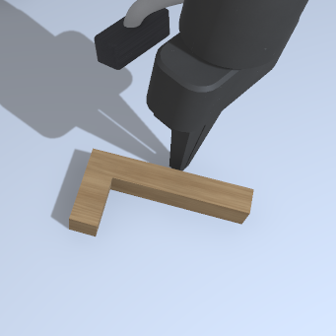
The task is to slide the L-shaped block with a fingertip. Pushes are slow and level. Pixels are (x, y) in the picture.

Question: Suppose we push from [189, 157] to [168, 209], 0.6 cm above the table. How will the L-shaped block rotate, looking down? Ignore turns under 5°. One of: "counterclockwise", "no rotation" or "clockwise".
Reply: clockwise

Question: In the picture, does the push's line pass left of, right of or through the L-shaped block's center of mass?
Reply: Right of it

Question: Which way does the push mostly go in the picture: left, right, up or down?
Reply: down
